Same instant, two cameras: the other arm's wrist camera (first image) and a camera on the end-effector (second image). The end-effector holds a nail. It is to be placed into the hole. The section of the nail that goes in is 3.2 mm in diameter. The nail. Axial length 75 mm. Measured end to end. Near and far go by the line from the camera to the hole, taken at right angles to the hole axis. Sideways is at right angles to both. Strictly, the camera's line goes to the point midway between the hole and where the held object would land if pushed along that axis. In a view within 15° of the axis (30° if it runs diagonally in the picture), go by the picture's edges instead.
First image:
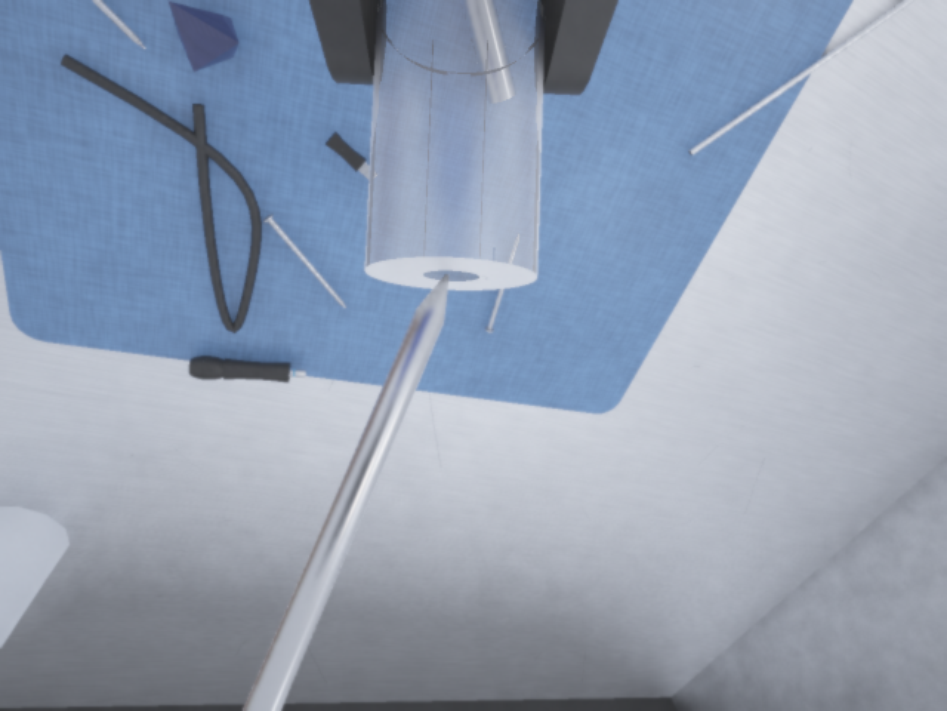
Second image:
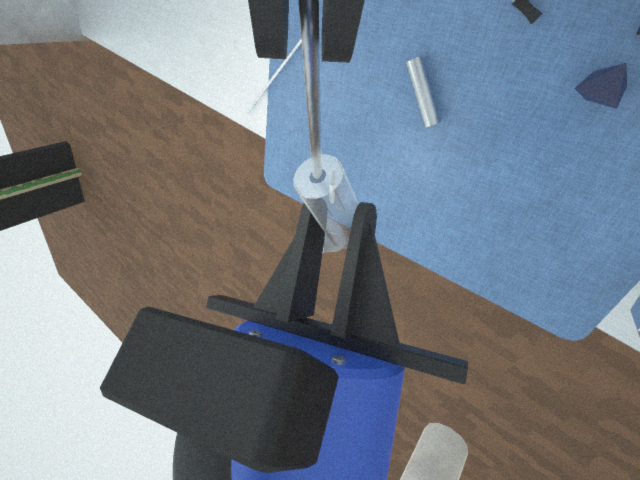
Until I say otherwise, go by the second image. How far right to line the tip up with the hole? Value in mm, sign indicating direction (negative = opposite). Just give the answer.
0.7

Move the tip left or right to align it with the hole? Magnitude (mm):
0.7 mm right
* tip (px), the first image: (447, 275)
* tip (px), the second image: (317, 179)
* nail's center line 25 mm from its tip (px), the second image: (315, 143)
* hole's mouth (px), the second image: (317, 175)
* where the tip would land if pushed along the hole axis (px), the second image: (317, 179)
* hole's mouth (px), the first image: (451, 276)
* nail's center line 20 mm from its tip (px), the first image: (370, 454)

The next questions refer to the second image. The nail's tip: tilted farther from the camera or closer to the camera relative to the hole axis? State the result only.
farther

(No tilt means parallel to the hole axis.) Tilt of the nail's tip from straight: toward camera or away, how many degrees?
Away, 18.4°
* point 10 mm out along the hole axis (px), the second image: (308, 158)
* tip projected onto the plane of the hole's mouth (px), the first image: (447, 273)
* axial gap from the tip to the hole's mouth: 0.2 mm

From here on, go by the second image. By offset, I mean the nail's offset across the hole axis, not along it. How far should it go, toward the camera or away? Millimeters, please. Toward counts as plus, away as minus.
-1.4 mm

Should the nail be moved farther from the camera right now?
Yes
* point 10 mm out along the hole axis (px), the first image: (447, 368)

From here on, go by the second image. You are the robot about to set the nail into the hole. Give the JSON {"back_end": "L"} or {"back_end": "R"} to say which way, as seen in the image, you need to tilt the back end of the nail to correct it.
{"back_end": "L"}

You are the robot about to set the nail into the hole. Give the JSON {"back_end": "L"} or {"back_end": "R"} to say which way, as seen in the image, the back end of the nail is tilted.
{"back_end": "R"}
